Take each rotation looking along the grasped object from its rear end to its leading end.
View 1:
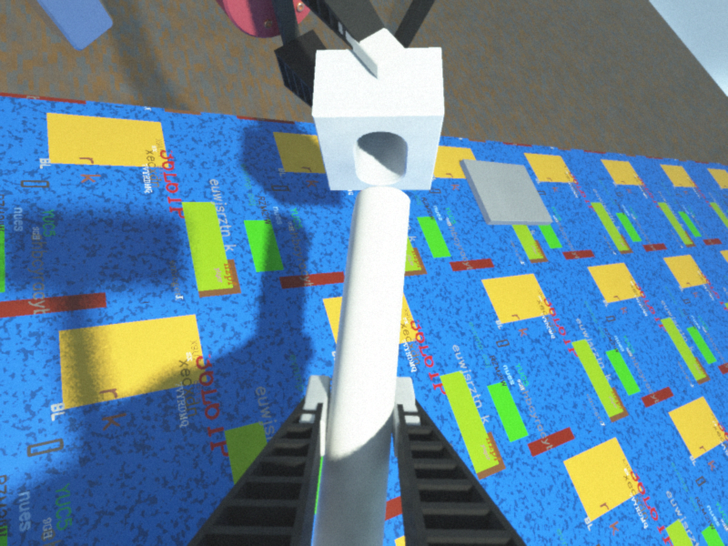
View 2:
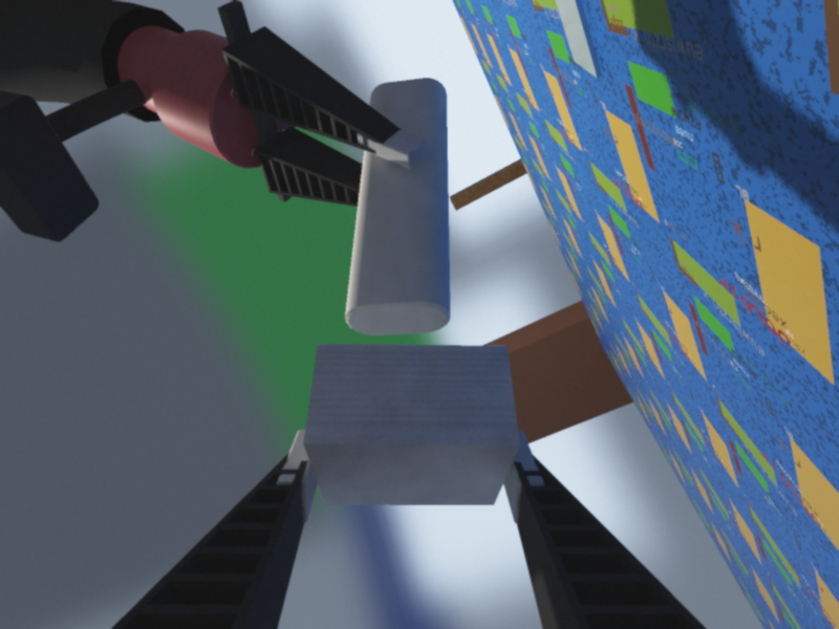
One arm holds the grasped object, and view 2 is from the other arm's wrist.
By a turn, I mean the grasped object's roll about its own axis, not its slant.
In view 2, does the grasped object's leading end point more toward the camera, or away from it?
toward
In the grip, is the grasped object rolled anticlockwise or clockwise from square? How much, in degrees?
6° clockwise
